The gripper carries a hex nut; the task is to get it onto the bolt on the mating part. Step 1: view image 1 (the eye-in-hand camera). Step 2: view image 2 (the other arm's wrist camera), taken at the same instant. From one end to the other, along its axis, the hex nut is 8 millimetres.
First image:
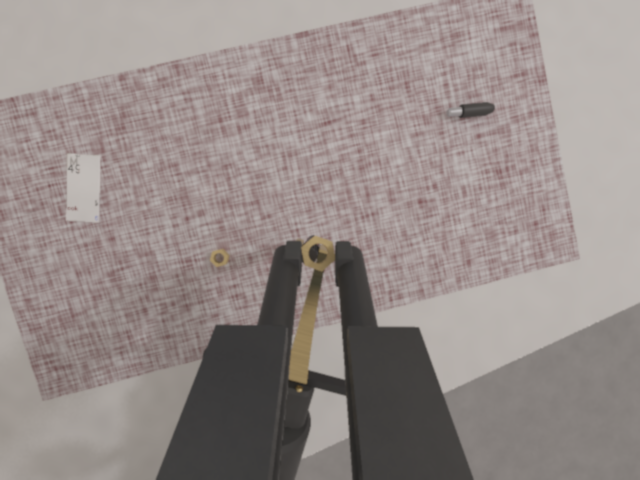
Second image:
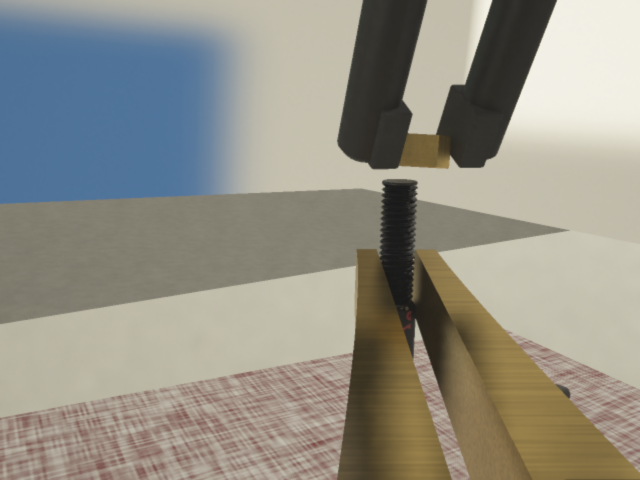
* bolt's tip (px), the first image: [308, 255]
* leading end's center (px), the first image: [317, 253]
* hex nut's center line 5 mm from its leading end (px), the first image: [318, 253]
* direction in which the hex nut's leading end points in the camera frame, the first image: [-0.07, 0.01, 1.00]
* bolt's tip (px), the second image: [400, 180]
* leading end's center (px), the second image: [414, 166]
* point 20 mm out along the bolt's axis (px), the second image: [403, 104]
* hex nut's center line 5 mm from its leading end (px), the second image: [416, 148]
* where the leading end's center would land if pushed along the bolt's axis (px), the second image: [414, 179]
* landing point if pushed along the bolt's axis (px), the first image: [317, 252]
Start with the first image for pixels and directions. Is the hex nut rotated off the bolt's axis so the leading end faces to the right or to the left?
left
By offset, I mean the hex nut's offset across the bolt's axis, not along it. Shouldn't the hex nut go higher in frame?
No
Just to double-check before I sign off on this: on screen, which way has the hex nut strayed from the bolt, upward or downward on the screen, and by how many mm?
Upward, 1.9 mm
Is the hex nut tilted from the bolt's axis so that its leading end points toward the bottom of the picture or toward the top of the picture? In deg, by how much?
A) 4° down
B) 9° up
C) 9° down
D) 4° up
A
